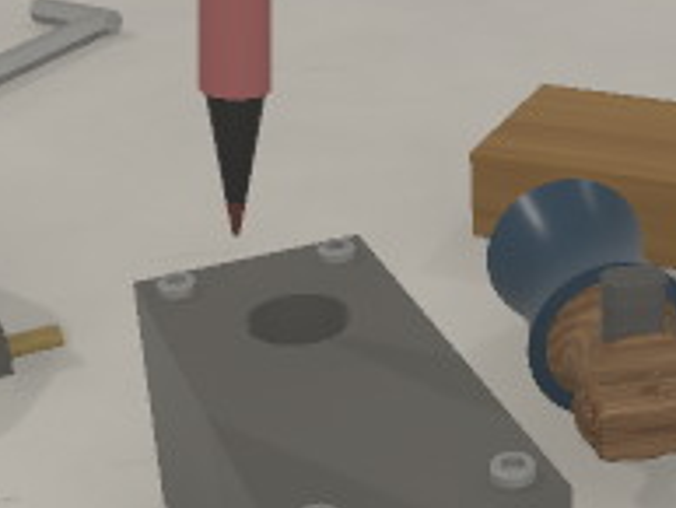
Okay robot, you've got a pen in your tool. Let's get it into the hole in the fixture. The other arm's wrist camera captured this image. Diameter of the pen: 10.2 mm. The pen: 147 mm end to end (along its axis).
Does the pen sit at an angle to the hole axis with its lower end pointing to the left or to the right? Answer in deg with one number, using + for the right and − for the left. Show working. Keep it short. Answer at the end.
Lower end at (236, 235)
30 mm back along its center line: (235, 35)
If it were straight, that would be at (215, 40)
The difference has a component of 20.1 px to the right
At about 7.3 px/mm, that's 20.1 / 7.3 = 2.8 mm
Its rear end leans asin(2.8 / 30) = 5° that way, so its lower end points to the left
So: -5
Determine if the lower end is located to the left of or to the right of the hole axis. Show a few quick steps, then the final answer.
Lower end at (236, 235), hole at (298, 318)
Gap along the axis ≈ 11.6 mm
Pushed straight in, it lands at (243, 305)
Its miss has a component of 53.1 px to the left
Scale that way ≈ 6.84 px/mm
Offset = 53.1 / 6.84 = 7.8 mm
So: Left
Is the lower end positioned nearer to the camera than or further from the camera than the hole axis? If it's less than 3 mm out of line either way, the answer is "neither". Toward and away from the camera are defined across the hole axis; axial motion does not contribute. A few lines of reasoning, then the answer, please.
Lower end at (236, 235), hole at (298, 318)
Gap along the axis ≈ 11.6 mm
Pushed straight in, it lands at (243, 305)
Its miss has a component of 18.7 px further from the camera
Scale that way ≈ 3.24 px/mm
Offset = 18.7 / 3.24 = 5.8 mm
So: Further
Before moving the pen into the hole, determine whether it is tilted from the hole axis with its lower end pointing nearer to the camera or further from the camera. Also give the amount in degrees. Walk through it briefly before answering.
If it were straight, the pen would be seen about 64° from end-on
It's seen about 68° from end-on
Its rear end leans 68 - 64 = 4° further from the camera, so its lower end points nearer to the camera
So: Nearer, 4 deg
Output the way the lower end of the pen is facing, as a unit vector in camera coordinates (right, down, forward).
[-0.05, 0.93, 0.38]
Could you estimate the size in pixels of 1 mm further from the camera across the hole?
3.3
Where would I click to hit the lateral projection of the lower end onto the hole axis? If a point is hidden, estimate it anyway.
(291, 248)
